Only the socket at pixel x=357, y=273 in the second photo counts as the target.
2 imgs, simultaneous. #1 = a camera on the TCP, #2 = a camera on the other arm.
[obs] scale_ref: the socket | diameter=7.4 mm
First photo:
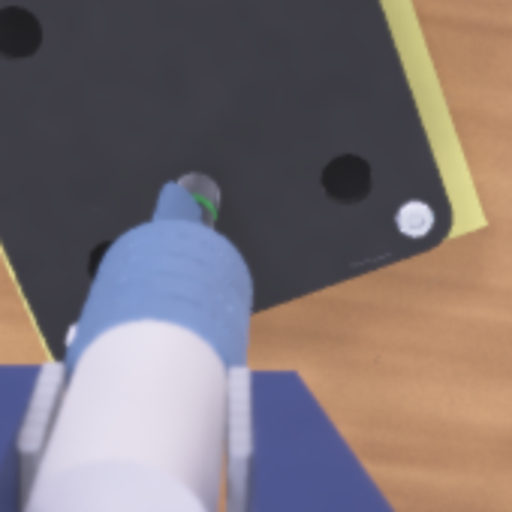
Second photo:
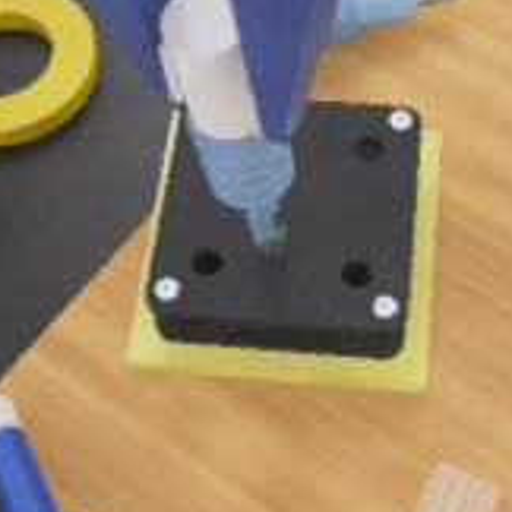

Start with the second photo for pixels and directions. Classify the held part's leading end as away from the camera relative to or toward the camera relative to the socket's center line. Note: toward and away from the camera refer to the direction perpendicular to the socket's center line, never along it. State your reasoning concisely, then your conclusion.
The second photo: tip at (272, 245), socket at (357, 273)
The first photo: tip at (196, 194), socket at (347, 179)
Let g be the gap along the axis, d the offset away from the second photo's camera, and s the offset to the right in the second photo
s ≈ -19.4 mm
In the second photo it looks 6.0 mm out along the axis: 0.5 g + 0.86 d + 0.08 s = 6.0
In the first photo it looks -5.3 mm out along the axis: 0.3 g - 0.95 d - 0.13 s = -5.3
Solving: g = 0.6 mm, d = 8.4 mm
=> away
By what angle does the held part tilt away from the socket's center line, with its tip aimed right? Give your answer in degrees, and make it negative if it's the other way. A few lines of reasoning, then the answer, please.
Tip at (272, 245)
50 mm back along its center line: (233, 111)
If it were straight, that would be at (255, 101)
The difference has a component of 22.7 px left
At about 5.41 px/mm, that's 22.7 / 5.41 = 4.2 mm
Its back end leans asin(4.2 / 50) = 5° that way, so its tip points right
=> 5
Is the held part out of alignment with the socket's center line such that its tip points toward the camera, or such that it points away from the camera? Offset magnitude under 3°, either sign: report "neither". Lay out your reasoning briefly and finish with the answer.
Tip at (272, 245)
50 mm back along its center line: (233, 111)
If it were straight, that would be at (255, 101)
The difference has a component of 8.4 px toward the camera
At about 4.36 px/mm, that's 8.4 / 4.36 = 1.9 mm
Its back end leans asin(1.9 / 50) = 2° that way, so its tip points away from the camera
=> neither
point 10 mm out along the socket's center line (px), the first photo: (355, 200)
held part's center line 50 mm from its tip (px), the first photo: (153, 382)
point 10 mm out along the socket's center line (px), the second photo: (358, 250)
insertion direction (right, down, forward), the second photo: [0.02, 0.38, 0.92]
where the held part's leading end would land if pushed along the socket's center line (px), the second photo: (272, 246)
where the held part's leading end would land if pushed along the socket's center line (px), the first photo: (196, 193)
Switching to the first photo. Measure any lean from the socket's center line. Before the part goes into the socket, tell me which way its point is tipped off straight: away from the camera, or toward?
Toward
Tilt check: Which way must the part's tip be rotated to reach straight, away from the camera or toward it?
The tip must be rotated 4° away from the camera.
